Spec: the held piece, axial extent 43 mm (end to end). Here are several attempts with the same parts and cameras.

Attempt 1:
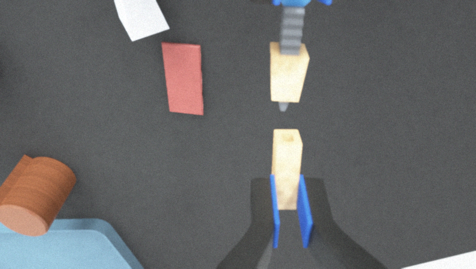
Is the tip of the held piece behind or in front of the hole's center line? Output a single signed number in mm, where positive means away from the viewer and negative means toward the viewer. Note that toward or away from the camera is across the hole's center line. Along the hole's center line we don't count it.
0
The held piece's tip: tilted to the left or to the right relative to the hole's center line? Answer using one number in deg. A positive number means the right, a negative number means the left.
-2
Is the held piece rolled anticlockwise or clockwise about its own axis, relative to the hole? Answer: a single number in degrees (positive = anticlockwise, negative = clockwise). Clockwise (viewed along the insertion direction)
-3
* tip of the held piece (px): [282, 109]
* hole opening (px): [287, 137]
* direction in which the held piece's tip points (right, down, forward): [-0.04, 0.88, 0.48]

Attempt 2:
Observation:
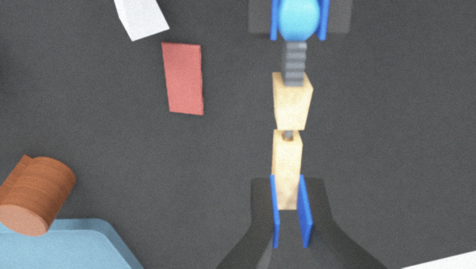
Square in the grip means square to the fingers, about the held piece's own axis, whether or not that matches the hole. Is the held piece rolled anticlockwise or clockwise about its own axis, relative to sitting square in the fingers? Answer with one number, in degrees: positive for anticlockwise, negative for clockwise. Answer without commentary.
0
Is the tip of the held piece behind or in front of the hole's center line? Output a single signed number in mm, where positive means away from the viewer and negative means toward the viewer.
0
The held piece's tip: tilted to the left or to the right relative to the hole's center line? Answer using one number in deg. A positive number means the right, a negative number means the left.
0
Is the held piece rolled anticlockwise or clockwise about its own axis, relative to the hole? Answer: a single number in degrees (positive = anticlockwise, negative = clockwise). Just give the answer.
0
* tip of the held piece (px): [287, 135]
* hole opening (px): [287, 137]
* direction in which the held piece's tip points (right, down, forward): [0.00, 0.89, 0.46]

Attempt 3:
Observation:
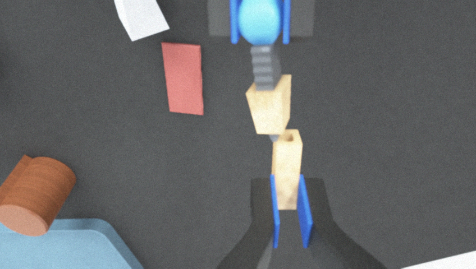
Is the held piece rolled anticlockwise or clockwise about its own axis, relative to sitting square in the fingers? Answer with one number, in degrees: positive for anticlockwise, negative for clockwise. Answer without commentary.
-9
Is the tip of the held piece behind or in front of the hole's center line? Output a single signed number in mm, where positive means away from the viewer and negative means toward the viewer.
-3
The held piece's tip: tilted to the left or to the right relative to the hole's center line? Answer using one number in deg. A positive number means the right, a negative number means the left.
+8
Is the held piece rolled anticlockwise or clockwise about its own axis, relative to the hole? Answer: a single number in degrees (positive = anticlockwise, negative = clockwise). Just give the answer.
-17
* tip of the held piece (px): [275, 139]
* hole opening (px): [287, 137]
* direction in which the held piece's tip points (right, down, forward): [0.14, 0.88, 0.45]

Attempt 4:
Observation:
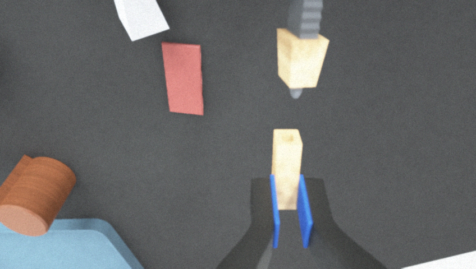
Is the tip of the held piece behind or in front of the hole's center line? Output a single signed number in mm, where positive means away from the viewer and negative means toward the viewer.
0
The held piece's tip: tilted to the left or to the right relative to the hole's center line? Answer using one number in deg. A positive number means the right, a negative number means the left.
-2
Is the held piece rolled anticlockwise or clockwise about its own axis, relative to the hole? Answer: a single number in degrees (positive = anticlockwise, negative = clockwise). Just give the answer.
+11
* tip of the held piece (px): [294, 96]
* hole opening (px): [287, 137]
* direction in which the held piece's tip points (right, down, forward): [-0.04, 0.89, 0.46]
